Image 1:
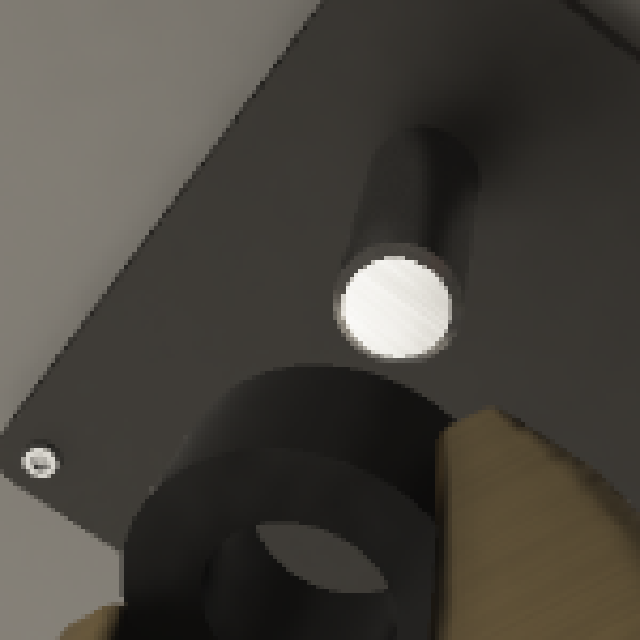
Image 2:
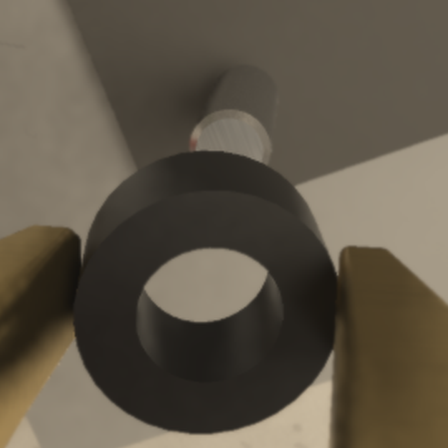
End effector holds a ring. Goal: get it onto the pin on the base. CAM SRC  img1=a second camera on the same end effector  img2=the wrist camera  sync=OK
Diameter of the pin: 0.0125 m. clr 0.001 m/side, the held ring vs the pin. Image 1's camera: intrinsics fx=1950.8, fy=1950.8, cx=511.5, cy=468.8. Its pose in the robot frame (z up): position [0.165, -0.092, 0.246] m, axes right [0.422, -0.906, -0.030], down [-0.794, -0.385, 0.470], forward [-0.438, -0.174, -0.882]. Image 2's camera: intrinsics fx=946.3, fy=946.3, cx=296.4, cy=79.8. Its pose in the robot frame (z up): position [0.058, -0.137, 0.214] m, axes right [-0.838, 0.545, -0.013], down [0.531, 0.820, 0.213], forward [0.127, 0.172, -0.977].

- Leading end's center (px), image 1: [341, 515]
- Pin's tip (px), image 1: [397, 308]
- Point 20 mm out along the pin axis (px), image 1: [377, 401]
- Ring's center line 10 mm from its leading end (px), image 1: [307, 588]
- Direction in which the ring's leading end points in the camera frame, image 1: [0.18, -0.51, 0.84]
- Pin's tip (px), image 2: [229, 151]
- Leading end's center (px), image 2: [204, 262]
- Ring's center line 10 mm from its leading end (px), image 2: [209, 304]
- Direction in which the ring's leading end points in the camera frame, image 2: [-0.14, -0.24, 0.96]
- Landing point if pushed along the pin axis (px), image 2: [233, 155]
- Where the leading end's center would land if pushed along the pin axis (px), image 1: [387, 305]
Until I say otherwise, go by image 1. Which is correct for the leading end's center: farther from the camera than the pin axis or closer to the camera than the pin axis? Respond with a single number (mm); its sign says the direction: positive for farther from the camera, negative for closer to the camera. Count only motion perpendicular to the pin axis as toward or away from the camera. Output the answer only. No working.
-0.1
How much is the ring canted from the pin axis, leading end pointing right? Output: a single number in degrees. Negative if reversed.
8
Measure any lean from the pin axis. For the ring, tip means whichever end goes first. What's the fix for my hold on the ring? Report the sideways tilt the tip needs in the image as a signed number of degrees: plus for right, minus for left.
-8°
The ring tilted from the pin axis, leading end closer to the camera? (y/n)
Yes
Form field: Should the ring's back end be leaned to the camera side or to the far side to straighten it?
The back end should be leaned 5° to the camera side.
